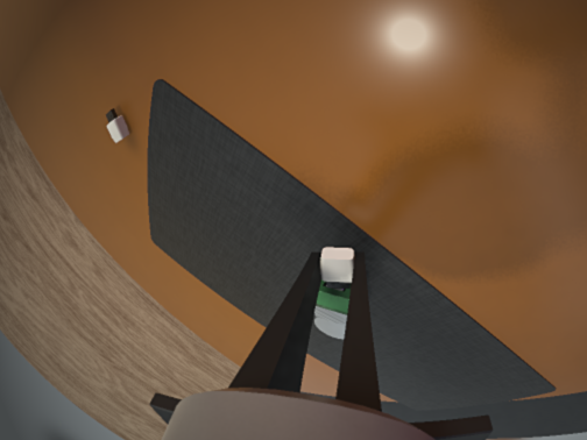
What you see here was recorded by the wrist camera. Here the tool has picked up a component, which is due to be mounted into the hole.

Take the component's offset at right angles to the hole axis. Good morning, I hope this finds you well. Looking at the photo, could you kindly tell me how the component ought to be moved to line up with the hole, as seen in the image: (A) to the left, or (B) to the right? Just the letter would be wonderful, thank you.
A

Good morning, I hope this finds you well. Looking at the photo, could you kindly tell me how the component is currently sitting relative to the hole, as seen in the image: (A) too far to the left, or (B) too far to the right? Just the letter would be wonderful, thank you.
B

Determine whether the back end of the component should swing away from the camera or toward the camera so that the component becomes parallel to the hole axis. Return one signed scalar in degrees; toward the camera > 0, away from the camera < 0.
3

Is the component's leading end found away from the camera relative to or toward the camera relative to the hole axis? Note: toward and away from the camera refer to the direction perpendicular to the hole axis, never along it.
toward

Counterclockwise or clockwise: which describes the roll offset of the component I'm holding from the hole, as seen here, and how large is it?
Counterclockwise, 17°.

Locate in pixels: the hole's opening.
[334, 285]

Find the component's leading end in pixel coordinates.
[338, 285]

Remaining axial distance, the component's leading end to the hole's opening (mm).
1.5 mm

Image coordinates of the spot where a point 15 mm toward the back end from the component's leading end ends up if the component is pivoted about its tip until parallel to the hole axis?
[337, 269]

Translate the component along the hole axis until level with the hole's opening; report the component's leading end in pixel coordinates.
[338, 287]
